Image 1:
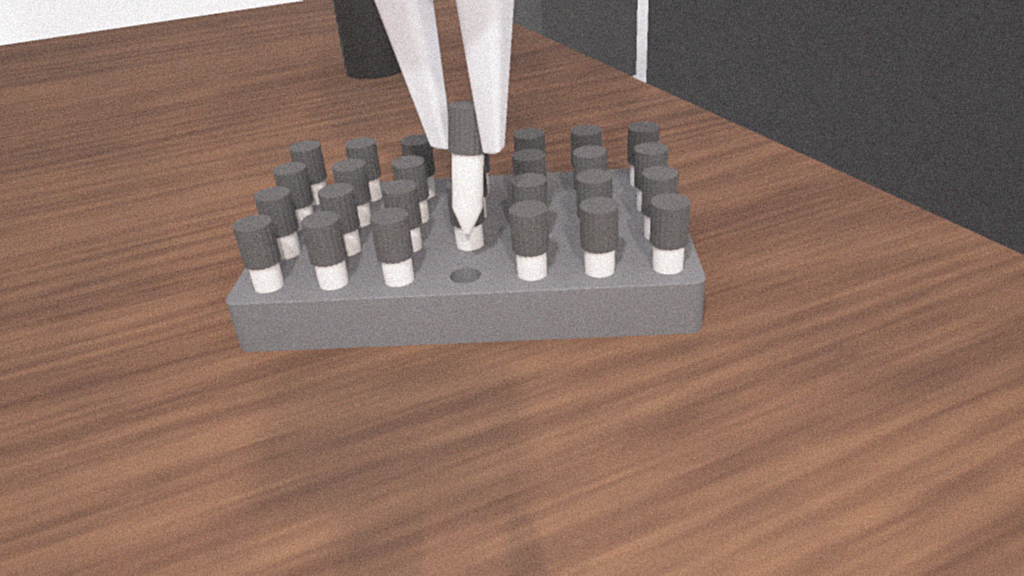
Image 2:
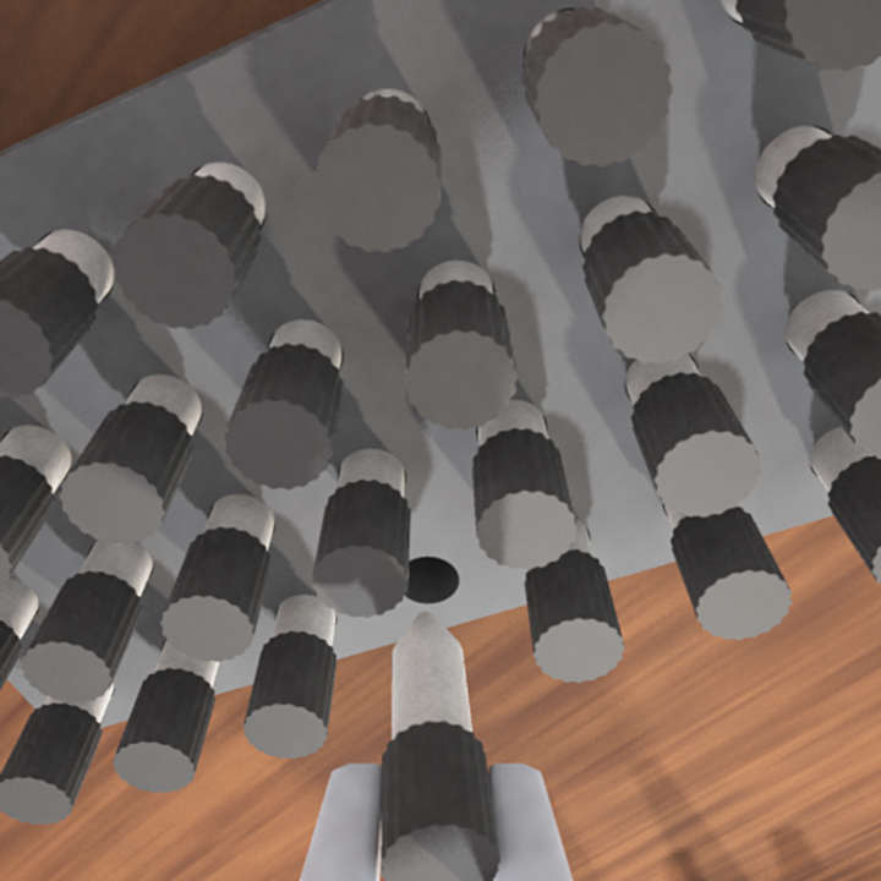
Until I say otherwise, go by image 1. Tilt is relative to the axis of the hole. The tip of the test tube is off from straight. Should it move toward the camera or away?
away

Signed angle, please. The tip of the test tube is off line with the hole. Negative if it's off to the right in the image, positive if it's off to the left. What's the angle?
6°

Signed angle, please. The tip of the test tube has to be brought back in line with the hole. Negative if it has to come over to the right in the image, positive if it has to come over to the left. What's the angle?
-6°

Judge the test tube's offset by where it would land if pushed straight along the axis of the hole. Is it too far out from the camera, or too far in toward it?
Too far out from the camera, 5 mm.

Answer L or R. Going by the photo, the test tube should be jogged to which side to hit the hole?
L
